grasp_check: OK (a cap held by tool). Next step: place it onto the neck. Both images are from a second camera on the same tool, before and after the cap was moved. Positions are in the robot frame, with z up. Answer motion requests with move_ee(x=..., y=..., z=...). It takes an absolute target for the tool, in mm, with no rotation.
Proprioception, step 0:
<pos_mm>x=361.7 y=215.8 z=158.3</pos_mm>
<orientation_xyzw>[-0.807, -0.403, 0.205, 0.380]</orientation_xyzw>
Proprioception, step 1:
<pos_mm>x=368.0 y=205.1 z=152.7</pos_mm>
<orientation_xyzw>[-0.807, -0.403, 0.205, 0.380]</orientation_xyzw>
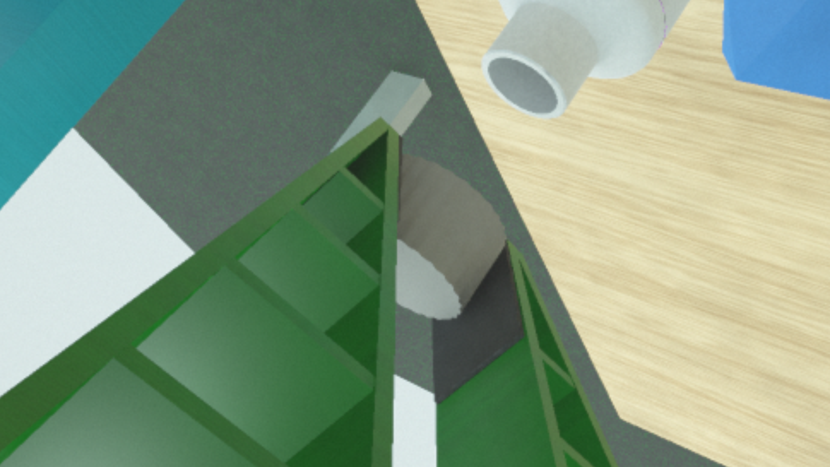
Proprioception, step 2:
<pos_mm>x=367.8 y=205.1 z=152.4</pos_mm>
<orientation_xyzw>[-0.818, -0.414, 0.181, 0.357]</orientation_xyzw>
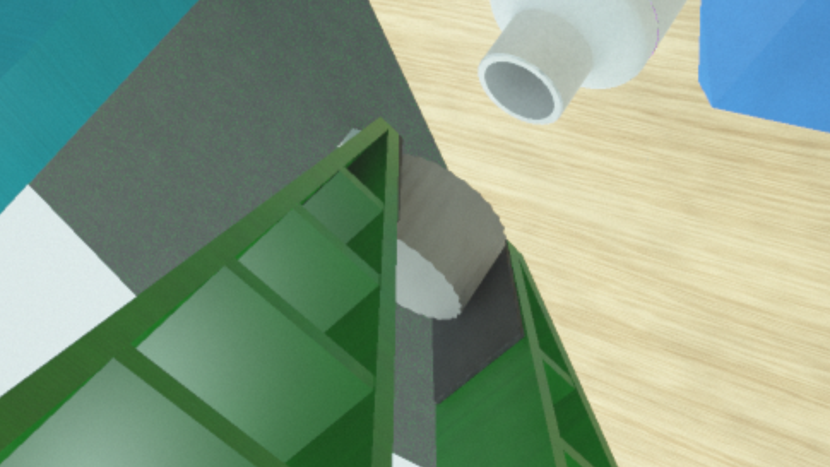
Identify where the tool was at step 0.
x=361.7 y=215.8 z=158.3

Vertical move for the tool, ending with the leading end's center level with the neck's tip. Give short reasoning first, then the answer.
Now at x=367.8 y=205.1 z=152.4
Move by x=0.0 y=0.0 z=-22.4
x: 367.8 + 0.0 = 367.8
y: 205.1 + 0.0 = 205.1
z: 152.4 - 22.4 = 130.0
=> move_ee(x=367.8, y=205.1, z=130.0)

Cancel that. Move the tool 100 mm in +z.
move_ee(x=367.8, y=205.1, z=252.4)
